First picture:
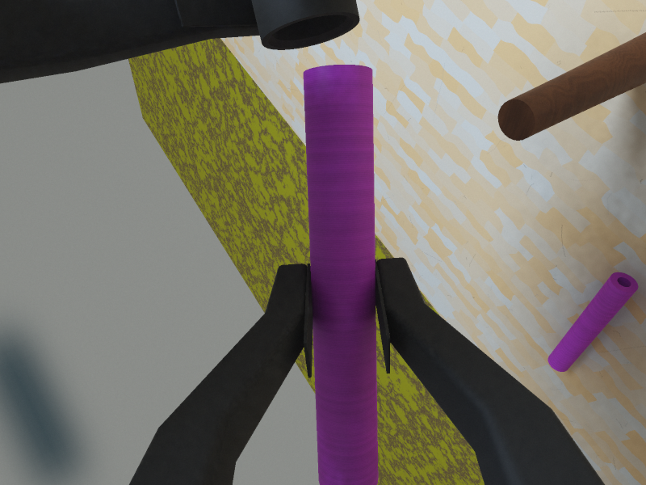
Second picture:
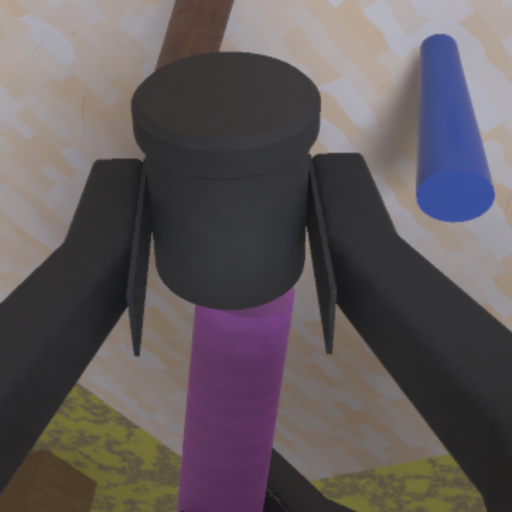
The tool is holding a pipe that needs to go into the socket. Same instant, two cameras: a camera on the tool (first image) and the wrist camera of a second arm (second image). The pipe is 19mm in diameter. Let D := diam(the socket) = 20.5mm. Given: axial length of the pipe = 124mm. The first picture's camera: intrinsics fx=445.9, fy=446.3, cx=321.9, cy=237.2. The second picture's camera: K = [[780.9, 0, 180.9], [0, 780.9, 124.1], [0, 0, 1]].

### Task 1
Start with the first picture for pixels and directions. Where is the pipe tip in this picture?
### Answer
[337, 72]
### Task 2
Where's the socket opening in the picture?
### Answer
[310, 32]
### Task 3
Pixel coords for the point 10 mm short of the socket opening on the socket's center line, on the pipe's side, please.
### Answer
[318, 70]
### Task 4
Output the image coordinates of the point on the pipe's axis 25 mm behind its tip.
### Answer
[340, 164]
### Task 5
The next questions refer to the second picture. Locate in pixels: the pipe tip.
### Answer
[245, 286]
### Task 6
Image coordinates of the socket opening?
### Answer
[229, 255]
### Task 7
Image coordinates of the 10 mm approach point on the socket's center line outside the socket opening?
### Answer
[230, 295]
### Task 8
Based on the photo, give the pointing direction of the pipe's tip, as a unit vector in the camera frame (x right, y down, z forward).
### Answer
[0.07, -0.92, -0.40]
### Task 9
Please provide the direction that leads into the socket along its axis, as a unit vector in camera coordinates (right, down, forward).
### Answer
[-0.05, -0.85, -0.53]
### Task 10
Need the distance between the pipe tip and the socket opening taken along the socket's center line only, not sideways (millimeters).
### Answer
12 mm
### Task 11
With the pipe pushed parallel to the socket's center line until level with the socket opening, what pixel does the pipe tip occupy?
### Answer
[245, 241]
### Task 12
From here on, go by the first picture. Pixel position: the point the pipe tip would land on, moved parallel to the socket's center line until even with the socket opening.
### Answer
[328, 28]
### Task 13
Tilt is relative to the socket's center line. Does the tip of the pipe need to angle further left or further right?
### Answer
Further left
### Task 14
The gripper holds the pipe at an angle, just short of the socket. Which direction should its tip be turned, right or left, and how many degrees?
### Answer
Left, 11 degrees
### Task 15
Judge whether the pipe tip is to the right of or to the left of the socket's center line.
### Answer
Right
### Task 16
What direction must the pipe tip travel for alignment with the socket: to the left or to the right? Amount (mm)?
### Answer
Left, 5 mm
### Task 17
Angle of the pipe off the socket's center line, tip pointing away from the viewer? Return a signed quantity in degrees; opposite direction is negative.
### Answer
+1
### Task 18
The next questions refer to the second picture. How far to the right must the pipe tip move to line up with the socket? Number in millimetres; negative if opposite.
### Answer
-3
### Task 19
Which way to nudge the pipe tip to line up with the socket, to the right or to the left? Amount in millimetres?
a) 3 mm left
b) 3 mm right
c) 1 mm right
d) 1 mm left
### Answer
a
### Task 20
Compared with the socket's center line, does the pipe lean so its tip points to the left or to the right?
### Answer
Right
